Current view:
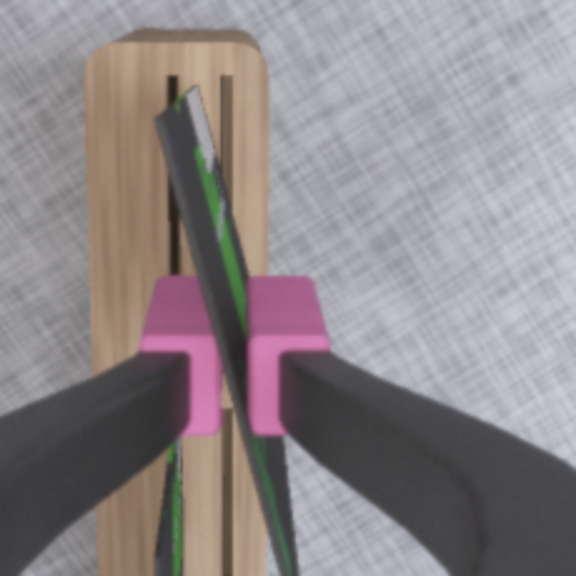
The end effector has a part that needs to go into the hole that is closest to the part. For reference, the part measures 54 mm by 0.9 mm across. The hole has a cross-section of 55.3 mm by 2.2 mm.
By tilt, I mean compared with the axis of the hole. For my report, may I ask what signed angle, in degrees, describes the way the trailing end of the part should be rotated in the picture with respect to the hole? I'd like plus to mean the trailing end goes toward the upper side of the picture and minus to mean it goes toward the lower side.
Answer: -4°
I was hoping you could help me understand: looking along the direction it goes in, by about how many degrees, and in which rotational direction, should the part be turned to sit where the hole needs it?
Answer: 15° clockwise
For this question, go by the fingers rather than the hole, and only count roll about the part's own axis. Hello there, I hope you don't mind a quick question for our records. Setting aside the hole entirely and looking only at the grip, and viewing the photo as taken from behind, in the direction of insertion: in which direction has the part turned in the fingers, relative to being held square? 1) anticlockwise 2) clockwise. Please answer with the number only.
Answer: 1
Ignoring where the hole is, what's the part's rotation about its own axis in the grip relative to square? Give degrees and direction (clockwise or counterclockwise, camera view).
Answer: 15° counterclockwise
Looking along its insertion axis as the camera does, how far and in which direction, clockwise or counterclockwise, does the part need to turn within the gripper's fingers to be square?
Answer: It needs to turn 15° clockwise in the fingers.
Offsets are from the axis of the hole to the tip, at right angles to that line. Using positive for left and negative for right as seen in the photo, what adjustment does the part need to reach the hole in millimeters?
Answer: +1.7 mm
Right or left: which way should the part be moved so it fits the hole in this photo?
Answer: left
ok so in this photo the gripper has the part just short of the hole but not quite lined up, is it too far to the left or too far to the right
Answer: too far to the right
